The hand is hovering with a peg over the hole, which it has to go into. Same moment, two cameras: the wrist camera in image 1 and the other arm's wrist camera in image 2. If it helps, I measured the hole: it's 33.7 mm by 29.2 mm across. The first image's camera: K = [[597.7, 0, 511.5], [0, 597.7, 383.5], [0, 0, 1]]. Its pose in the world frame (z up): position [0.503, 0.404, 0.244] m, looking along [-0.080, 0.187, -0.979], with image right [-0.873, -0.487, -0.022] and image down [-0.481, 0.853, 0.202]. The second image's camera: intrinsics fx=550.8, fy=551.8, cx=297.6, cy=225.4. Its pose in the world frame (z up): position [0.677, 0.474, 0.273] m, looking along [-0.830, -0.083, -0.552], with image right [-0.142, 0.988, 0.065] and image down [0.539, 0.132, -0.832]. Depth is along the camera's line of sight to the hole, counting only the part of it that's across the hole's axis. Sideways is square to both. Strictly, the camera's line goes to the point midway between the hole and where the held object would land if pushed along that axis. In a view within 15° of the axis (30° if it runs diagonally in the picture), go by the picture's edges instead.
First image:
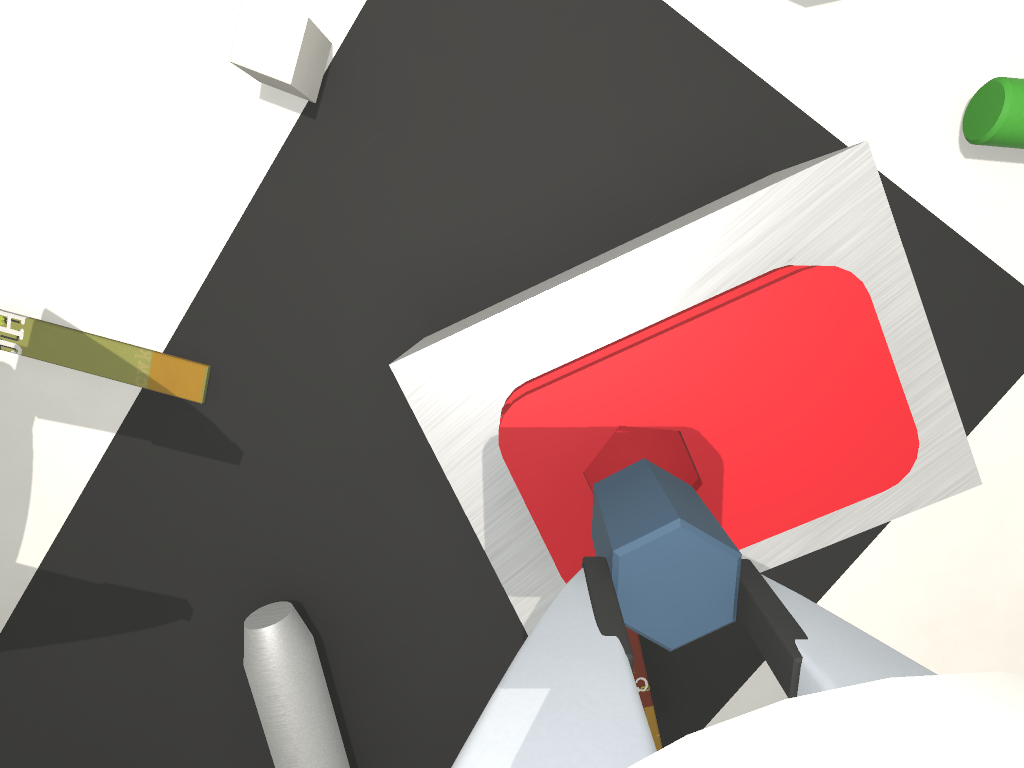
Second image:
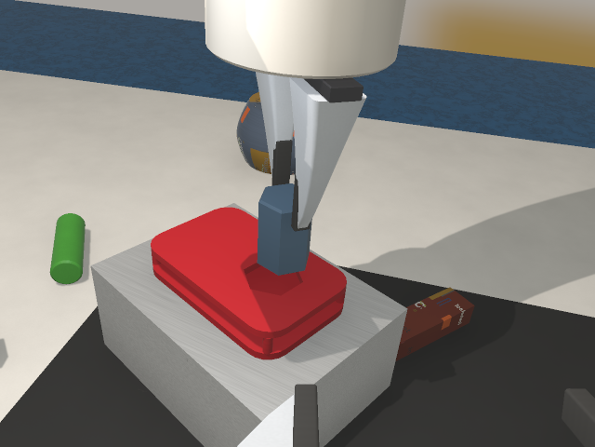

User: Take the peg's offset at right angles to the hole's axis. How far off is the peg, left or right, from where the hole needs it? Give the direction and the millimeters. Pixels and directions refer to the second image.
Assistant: 5.1 mm right
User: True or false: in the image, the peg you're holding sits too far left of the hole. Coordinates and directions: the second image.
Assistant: False
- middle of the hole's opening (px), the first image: x=642, y=478
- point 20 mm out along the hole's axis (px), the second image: x=274, y=245
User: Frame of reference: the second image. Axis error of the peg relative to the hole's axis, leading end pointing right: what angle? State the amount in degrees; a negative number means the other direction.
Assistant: 0
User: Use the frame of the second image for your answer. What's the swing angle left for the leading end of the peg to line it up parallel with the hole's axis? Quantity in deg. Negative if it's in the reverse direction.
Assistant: 0
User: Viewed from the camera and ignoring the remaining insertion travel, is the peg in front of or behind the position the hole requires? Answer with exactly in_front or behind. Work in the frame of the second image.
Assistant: in_front
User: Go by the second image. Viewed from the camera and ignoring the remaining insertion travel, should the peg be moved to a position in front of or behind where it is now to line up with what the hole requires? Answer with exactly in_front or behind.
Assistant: behind
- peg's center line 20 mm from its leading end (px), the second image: x=285, y=229
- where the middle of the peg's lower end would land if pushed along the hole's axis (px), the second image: x=282, y=277
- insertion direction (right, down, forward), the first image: [0.02, -0.20, 0.98]
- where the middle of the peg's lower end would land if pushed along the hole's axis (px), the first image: x=632, y=492
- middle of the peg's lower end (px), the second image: x=283, y=260
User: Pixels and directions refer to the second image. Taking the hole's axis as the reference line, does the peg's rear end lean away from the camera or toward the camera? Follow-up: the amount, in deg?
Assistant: toward, 1°
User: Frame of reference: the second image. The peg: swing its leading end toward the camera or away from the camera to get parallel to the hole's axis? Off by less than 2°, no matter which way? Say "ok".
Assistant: ok
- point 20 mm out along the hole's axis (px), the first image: x=658, y=507
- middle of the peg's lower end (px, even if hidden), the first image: x=640, y=509
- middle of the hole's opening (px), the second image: x=273, y=275
